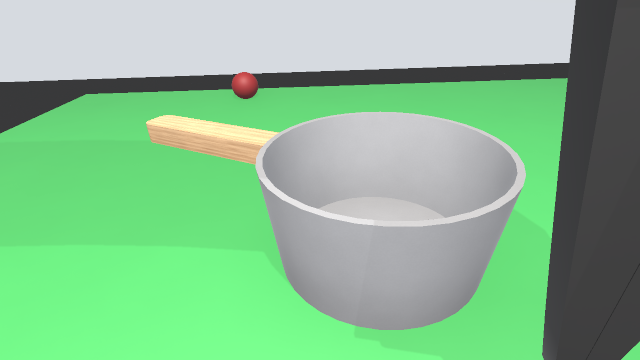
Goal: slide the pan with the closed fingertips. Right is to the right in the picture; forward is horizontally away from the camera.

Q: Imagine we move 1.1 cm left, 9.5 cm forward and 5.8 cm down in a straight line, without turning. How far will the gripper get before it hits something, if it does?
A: About 4.3 cm
